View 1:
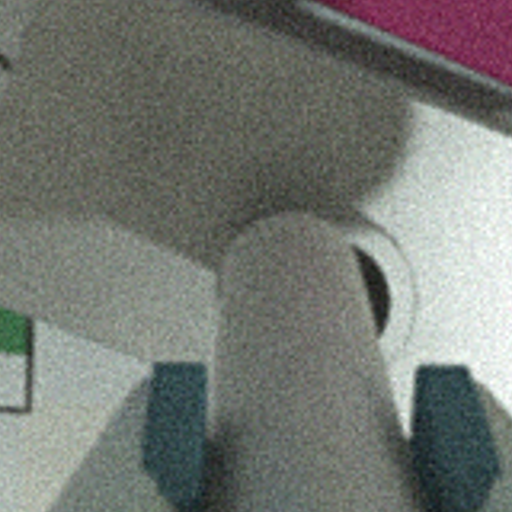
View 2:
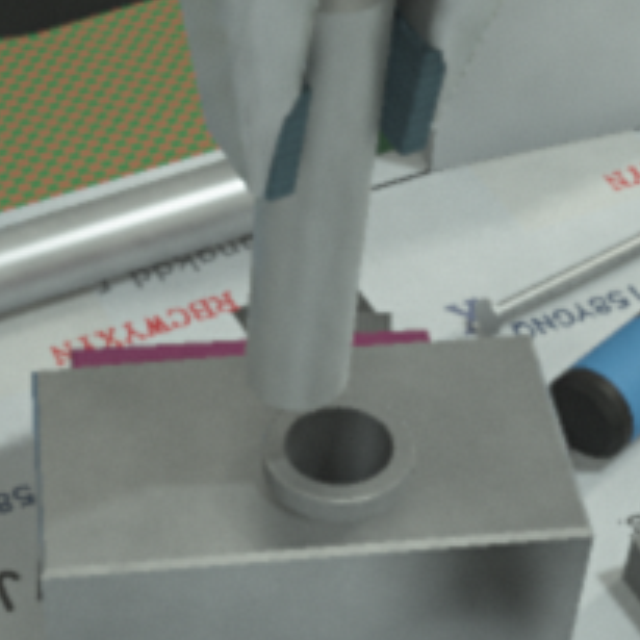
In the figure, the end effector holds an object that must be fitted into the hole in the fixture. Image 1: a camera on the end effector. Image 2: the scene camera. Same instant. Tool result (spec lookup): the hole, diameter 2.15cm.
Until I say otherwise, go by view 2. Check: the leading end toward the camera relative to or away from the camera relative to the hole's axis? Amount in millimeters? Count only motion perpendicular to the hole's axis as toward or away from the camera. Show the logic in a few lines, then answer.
View 2: leading end at [295, 379], hole at [338, 445]
View 1: leading end at [289, 275], hole at [322, 304]
Let g be the gap along the axis, d the offset away from view 2's camera, and s the offset to the right in view 2
s ≈ -8.8 mm
In view 2 it looks 12.0 mm out along the axis: 0.7 g + 0.71 d + 0.01 s = 12.0
In view 1 it looks -5.2 mm out along the axis: 0.25 g - 0.69 d + 0.68 s = -5.2
Solving: g = 13.5 mm, d = 3.7 mm
Answer: away, 3.7 mm
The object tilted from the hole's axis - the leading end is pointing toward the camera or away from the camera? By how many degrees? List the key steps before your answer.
If it were straight, the object would be seen about 47° from end-on
It's seen about 43° from end-on
Its rear end leans 47 - 43 = 4° toward the camera, so its leading end points away from the camera
Answer: away, 4°
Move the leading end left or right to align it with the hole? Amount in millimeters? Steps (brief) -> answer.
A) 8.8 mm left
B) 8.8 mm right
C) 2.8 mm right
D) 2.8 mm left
Leading end at [295, 379], hole at [338, 445]
Gap along the axis ≈ 13.4 mm
Pushed straight in, it lands at [293, 429]
Its miss has a component of 45.5 px left
Scale that way ≈ 5.16 px/mm
Offset = 45.5 / 5.16 = 8.8 mm
Answer: B
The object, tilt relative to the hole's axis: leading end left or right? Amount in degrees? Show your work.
Leading end at [295, 379]
50 mm back along its center line: [314, 176]
If it were straight, that would be at [302, 163]
The difference has a component of 12.5 px right
At about 5.94 px/mm, that's 12.5 / 5.94 = 2.1 mm
Its rear end leans asin(2.1 / 50) = 2° that way, so its leading end points left
Answer: left, 2°
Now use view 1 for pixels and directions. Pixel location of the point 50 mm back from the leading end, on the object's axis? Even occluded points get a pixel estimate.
[302, 416]
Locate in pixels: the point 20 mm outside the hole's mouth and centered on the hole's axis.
[329, 339]
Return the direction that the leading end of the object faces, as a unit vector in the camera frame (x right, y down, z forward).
[0.10, -0.36, 0.93]
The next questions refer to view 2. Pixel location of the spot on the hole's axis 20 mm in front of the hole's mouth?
[343, 369]
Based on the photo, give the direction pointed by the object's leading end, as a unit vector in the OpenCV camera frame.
[-0.01, 0.61, 0.79]
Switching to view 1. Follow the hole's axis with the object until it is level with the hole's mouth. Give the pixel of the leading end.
[287, 255]
